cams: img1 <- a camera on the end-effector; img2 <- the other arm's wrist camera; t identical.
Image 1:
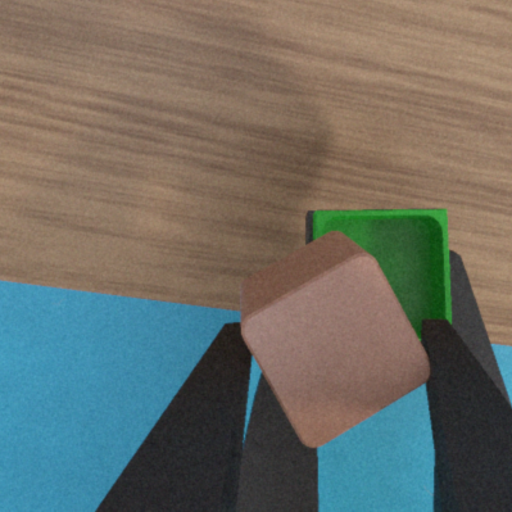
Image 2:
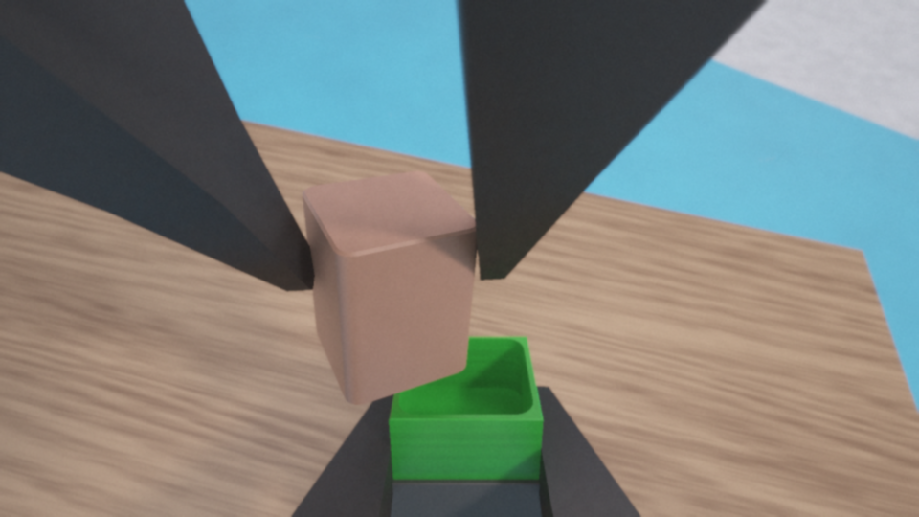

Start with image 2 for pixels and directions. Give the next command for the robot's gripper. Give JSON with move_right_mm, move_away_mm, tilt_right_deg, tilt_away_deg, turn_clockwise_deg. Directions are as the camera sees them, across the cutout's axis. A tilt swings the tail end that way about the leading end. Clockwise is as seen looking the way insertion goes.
{"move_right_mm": 19.7, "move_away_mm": 5.1, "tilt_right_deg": -3, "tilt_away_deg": 9, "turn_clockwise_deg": 28}
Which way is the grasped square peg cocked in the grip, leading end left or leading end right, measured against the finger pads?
Left
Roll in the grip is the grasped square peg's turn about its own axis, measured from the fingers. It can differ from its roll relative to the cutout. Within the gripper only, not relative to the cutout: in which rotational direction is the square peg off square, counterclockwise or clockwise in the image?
Counterclockwise
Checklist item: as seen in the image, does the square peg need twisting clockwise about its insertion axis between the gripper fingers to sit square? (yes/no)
Yes
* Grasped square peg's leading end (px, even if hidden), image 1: [316, 306]
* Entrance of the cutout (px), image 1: [383, 276]
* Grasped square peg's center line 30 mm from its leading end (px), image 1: [332, 337]
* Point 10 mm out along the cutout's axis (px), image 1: [389, 277]
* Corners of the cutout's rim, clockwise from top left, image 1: [321, 216], [442, 214], [447, 338], [323, 341]
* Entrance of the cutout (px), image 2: [466, 372]
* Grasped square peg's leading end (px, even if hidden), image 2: [389, 347]
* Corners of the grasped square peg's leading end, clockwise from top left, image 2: [316, 327], [419, 301], [467, 369], [351, 407]
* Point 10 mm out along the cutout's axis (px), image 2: [466, 341]
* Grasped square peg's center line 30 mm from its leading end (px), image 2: [388, 246]
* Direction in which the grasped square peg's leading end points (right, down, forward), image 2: [-0.07, 0.84, 0.54]
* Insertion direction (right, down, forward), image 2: [0.00, 0.92, 0.40]
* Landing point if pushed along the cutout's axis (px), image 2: [392, 388]
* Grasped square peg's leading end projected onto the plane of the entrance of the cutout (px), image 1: [314, 303]
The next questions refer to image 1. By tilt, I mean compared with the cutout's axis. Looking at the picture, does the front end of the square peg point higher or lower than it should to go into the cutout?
higher
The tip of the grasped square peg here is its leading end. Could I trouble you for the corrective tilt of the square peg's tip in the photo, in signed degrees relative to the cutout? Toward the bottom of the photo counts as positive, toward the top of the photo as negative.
+9°
